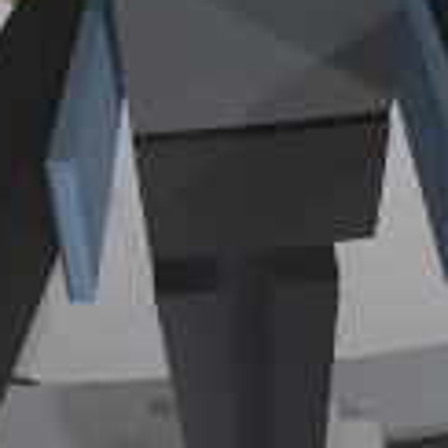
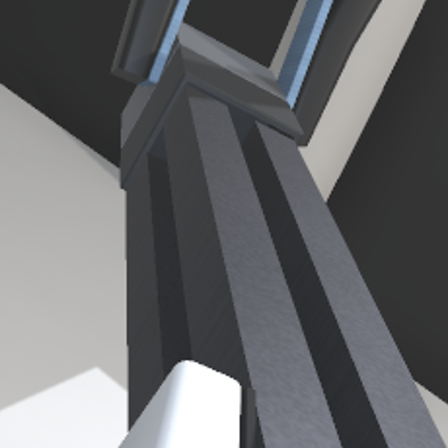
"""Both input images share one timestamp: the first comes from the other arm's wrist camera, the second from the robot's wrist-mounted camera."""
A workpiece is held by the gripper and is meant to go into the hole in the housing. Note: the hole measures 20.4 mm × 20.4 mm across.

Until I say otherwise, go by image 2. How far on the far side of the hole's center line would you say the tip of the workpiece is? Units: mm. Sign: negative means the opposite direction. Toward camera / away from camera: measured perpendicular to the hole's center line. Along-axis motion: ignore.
-2.0
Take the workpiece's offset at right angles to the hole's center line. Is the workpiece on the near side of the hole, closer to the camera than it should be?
Yes
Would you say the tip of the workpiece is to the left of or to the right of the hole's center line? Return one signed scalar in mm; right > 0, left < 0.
-0.5
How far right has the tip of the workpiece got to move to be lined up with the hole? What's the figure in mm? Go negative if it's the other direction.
+0.5
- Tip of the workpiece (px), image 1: (237, 213)
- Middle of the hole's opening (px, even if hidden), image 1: (250, 163)
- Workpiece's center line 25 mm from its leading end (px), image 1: (242, 311)
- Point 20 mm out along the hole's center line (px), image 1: (251, 254)
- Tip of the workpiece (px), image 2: (210, 165)
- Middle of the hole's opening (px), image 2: (212, 161)
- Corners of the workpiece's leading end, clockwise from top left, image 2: (185, 83), (294, 141), (234, 243), (125, 191)
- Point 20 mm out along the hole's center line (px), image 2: (221, 202)
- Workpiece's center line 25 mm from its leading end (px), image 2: (224, 223)
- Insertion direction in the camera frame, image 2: [-0.16, -0.34, 0.93]
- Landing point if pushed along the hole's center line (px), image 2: (207, 150)
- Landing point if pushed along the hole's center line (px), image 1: (235, 174)
